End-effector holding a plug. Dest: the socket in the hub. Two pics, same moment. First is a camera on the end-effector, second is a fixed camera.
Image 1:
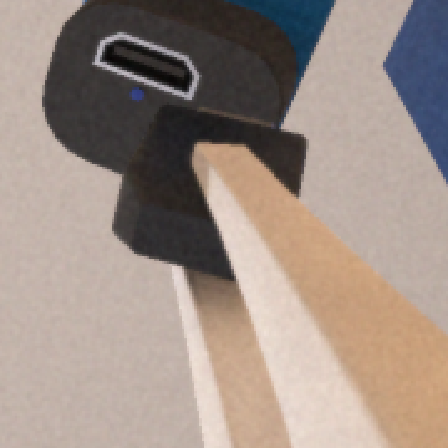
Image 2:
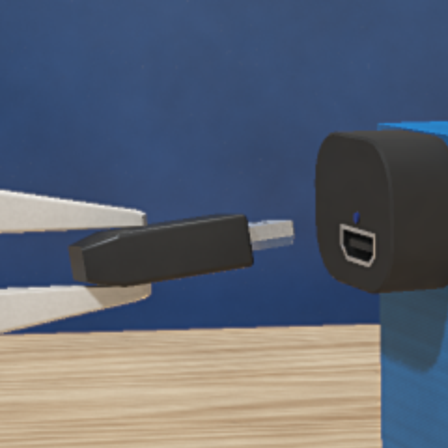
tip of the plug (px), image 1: [233, 129]
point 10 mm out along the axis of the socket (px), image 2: [306, 249]

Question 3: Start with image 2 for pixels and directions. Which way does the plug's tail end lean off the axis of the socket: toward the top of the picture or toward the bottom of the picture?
down

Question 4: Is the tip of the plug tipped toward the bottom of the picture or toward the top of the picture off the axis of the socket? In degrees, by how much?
up, 5 deg
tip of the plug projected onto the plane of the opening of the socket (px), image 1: [244, 106]
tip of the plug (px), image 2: [283, 232]
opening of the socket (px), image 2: [358, 246]
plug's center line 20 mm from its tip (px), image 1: [215, 181]

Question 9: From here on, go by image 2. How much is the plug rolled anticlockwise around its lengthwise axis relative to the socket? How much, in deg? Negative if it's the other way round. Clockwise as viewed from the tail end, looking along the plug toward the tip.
7

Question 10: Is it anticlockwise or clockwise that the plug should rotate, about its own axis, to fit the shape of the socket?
clockwise
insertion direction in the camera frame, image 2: [0.87, -0.09, 0.48]

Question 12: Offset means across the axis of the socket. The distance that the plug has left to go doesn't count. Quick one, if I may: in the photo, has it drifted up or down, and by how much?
Up, 3.5 mm

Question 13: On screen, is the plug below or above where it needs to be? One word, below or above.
above
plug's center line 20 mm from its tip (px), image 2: [179, 248]
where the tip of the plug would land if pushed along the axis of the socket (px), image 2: [325, 229]

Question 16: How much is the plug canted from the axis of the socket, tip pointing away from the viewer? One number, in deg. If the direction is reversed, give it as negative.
-4

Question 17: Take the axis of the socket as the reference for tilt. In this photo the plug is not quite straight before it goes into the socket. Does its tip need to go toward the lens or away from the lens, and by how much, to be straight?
Away from the lens, 4°
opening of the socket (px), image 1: [147, 63]

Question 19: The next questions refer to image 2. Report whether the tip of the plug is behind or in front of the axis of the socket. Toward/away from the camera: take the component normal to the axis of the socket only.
behind

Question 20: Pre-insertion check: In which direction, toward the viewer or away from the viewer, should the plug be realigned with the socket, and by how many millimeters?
Toward the viewer, 15.3 mm

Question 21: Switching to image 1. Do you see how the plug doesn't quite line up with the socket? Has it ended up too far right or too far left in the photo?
It's ended up too far right.

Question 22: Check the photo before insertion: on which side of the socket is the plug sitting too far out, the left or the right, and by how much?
The right, 15.1 mm
